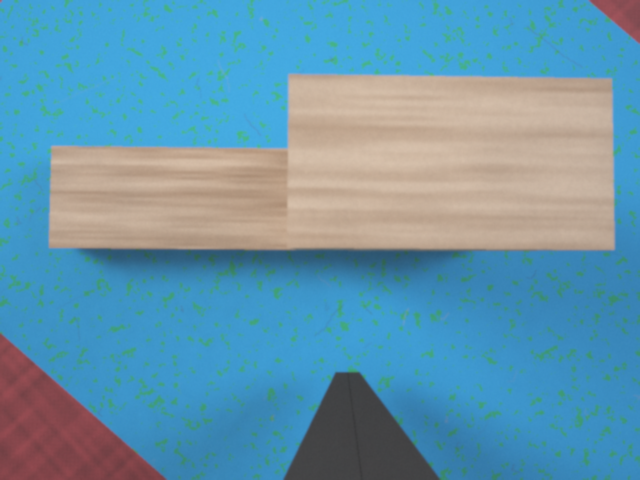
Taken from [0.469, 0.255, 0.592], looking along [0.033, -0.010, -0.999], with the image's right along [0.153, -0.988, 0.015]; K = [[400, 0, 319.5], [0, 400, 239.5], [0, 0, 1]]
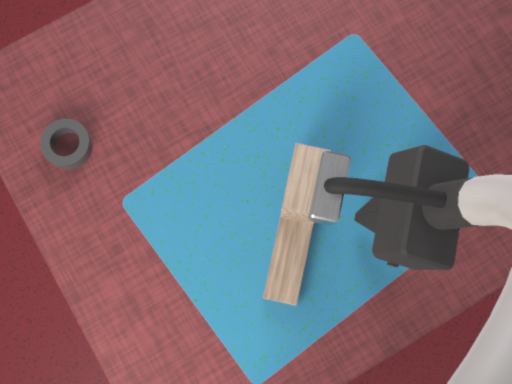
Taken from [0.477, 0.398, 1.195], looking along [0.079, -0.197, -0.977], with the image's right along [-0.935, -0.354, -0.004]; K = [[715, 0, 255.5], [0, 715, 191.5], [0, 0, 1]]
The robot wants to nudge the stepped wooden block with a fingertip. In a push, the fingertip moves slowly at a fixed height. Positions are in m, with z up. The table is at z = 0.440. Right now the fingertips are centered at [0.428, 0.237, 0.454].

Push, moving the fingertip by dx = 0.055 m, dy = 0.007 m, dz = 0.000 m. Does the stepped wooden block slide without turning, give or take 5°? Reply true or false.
true

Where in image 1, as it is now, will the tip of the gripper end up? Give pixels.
[349, 215]

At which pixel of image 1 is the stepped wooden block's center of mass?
[355, 192]

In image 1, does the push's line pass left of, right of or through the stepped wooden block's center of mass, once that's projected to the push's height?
Through it

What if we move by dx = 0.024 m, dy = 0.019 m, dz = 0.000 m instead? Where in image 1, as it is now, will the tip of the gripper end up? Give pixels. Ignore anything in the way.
[302, 300]

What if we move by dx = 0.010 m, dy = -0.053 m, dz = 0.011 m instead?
[518, 383]

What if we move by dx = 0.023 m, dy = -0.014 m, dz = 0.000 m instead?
[396, 316]
